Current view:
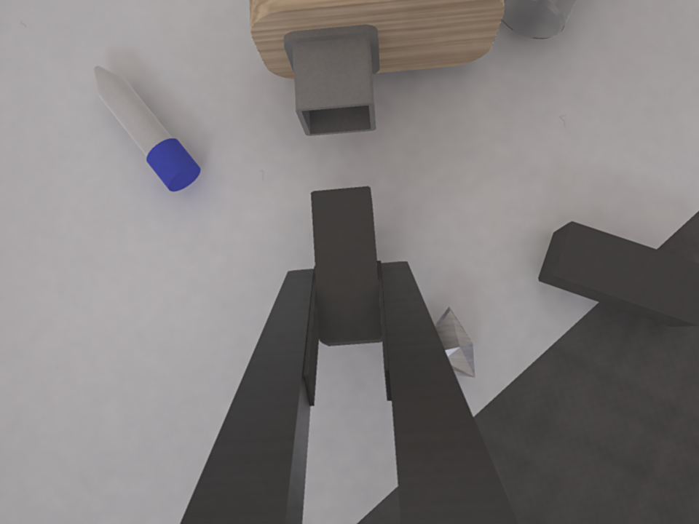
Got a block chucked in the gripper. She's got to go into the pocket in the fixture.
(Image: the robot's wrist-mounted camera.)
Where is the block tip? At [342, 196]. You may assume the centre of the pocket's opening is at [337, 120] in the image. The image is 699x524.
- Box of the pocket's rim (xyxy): [301, 105, 371, 134]
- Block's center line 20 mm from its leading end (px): [348, 275]
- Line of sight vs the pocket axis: 69 degrees
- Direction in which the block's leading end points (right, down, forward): [-0.07, -0.98, 0.20]
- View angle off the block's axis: 72 degrees
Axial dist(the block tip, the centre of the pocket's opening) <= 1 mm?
No
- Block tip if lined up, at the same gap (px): [342, 191]
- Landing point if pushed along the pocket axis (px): [338, 128]
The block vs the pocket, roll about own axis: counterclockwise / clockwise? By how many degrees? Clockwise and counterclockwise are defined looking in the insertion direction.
0 degrees
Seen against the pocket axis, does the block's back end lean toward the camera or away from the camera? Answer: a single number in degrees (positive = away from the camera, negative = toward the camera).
-4
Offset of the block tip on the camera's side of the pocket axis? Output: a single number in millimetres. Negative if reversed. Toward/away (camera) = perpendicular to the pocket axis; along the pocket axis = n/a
-5.5
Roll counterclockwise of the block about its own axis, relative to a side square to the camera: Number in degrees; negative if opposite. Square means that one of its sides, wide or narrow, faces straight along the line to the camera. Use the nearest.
+4
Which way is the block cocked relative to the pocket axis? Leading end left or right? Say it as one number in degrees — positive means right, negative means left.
-1
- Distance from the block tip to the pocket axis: 5.5 mm
